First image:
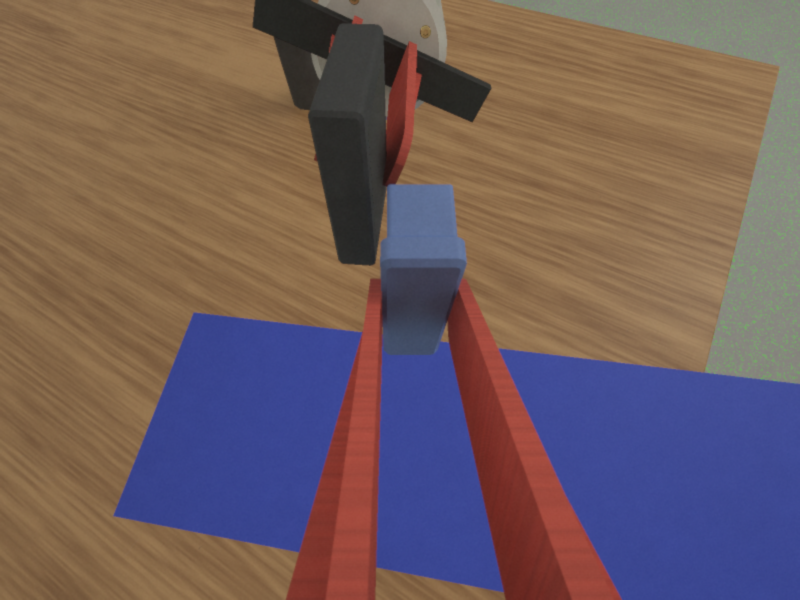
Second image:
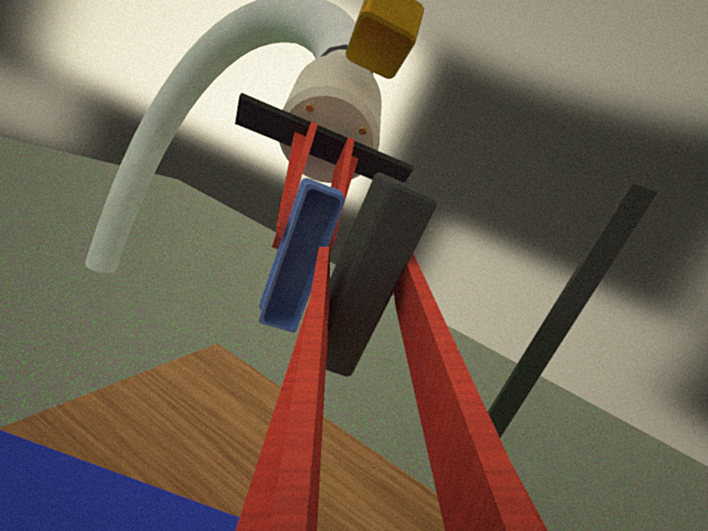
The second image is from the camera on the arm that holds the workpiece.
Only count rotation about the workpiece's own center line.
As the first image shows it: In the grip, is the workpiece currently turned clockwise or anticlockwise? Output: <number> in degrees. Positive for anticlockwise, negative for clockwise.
22

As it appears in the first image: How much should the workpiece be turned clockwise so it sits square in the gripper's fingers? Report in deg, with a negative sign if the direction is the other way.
22

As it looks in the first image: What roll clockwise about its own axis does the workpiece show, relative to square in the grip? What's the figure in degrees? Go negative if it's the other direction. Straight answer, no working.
-22
